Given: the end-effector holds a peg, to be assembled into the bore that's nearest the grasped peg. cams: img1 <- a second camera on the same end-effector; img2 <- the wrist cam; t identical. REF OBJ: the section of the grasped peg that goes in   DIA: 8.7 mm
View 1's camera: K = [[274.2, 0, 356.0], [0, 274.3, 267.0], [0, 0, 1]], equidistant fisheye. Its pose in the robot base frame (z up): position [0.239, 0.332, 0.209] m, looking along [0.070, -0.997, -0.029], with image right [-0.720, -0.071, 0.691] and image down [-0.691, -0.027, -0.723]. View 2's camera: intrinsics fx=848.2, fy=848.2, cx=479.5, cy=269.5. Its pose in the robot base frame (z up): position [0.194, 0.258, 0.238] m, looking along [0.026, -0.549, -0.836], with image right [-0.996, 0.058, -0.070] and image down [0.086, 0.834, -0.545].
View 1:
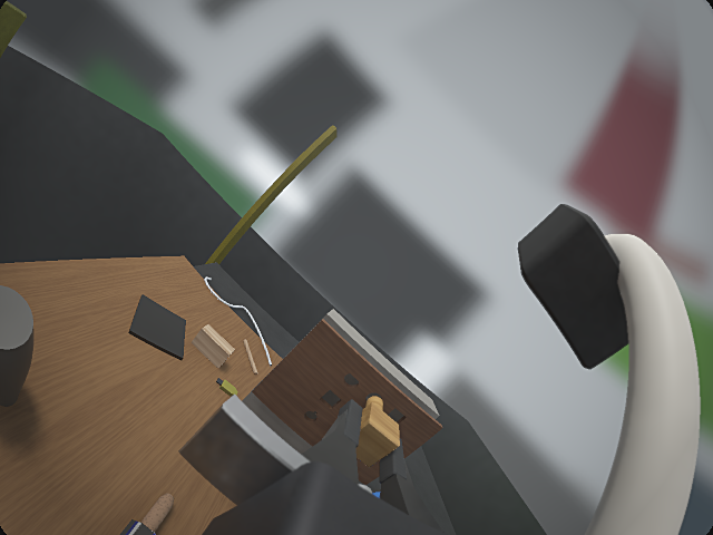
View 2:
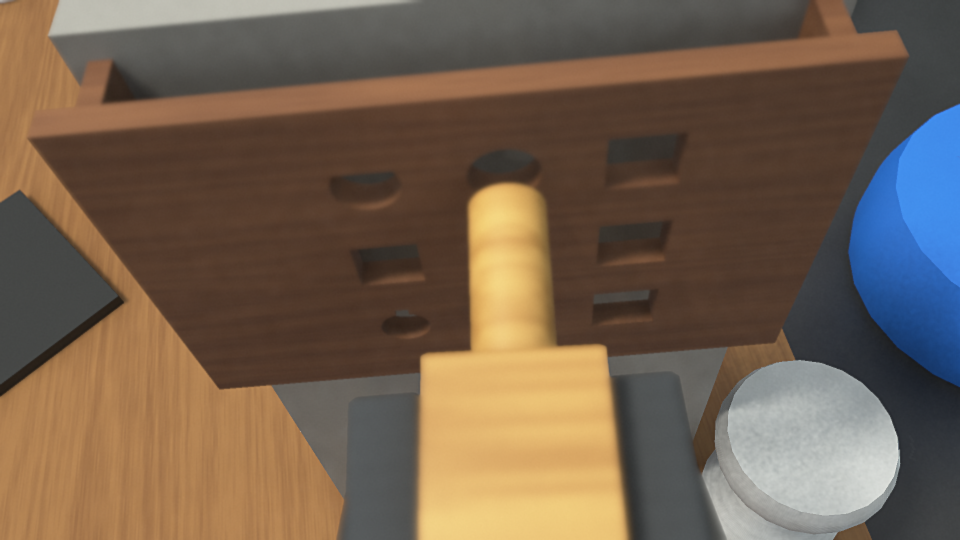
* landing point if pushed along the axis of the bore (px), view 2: (503, 170)

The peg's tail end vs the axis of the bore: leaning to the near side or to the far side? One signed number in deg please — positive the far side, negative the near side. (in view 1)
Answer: -1

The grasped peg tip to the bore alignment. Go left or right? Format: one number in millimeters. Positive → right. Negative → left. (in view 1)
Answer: -0.5
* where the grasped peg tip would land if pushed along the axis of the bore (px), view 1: (374, 399)
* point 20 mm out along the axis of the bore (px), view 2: (518, 320)
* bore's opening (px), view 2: (504, 174)
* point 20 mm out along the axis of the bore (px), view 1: (373, 417)
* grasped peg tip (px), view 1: (374, 403)
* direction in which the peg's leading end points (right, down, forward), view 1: [0.11, 0.04, 0.99]
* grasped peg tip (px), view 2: (507, 207)
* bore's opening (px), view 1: (373, 400)
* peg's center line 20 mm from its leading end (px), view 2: (514, 366)

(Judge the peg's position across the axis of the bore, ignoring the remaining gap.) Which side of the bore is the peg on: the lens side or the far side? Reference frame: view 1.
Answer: the lens side

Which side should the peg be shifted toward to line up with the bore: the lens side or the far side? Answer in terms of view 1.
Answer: the far side
